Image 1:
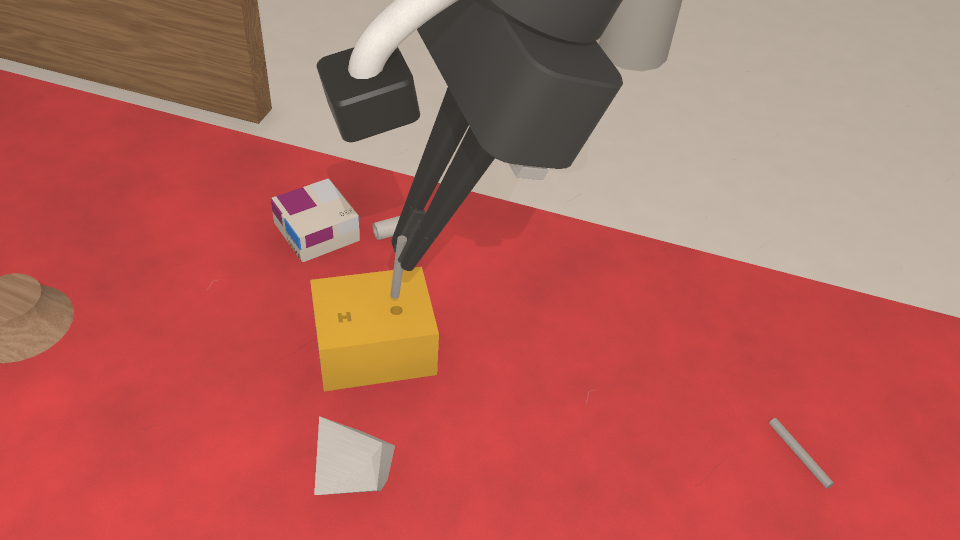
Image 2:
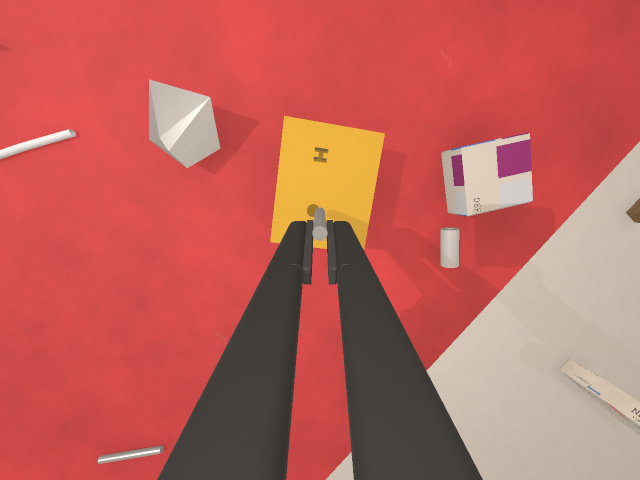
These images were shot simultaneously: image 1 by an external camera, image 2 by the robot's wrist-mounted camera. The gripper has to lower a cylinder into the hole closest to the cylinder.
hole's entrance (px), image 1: (396, 310)
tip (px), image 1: (394, 295)
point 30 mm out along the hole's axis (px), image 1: (396, 273)
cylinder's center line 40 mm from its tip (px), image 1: (401, 246)
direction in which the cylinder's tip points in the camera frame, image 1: [-0.16, 0.65, 0.74]
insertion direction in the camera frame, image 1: [-0.07, 0.70, 0.71]
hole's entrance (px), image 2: (313, 210)
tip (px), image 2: (319, 212)
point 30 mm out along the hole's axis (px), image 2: (317, 216)
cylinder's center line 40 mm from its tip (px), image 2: (319, 229)
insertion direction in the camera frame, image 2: [-0.08, -0.19, 0.98]
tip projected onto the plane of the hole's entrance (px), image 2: (318, 210)
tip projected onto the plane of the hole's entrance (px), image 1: (395, 306)

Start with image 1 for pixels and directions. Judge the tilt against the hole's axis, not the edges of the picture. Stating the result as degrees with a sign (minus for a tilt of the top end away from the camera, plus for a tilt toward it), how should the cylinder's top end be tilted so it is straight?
-3°

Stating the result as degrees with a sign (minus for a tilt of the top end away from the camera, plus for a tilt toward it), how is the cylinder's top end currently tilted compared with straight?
+3°

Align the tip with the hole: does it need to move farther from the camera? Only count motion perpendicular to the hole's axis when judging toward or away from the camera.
no

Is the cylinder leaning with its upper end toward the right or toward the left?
Its upper end is leaning toward the right.

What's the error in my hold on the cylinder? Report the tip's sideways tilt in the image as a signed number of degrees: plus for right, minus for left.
-5°
